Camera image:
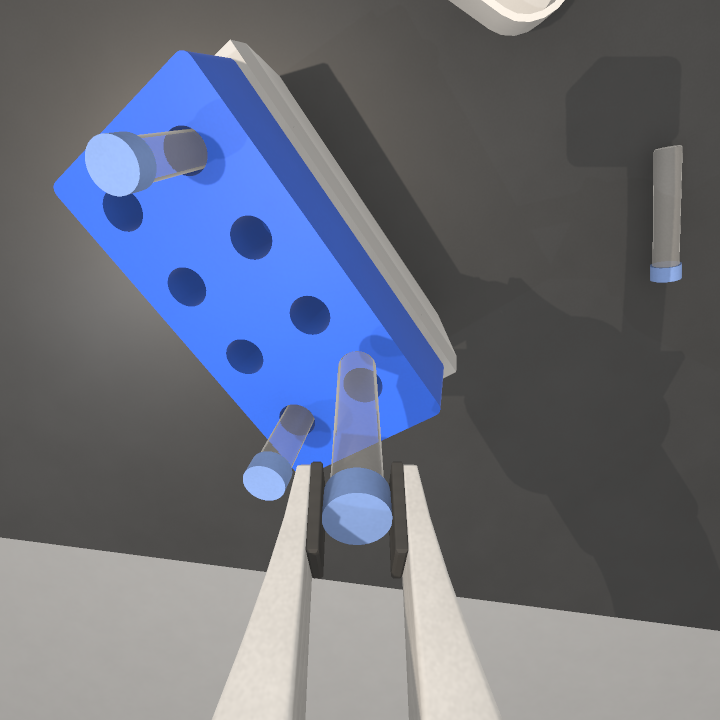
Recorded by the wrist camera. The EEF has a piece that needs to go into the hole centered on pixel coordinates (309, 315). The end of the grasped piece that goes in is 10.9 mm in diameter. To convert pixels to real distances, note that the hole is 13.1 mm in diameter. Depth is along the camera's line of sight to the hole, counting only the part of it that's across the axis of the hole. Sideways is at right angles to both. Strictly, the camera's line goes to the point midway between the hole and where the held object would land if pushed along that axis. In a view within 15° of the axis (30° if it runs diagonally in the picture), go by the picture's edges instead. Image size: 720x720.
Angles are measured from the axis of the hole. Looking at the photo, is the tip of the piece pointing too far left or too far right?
It's pointing too far left.
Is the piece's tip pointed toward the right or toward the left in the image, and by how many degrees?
Toward the left, 10°
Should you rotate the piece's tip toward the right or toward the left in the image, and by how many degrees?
Toward the right, 10°
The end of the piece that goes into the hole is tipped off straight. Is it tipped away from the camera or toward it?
away
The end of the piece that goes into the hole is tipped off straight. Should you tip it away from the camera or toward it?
toward
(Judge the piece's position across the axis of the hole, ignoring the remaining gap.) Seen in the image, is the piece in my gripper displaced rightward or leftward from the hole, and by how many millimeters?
Rightward, 20 mm
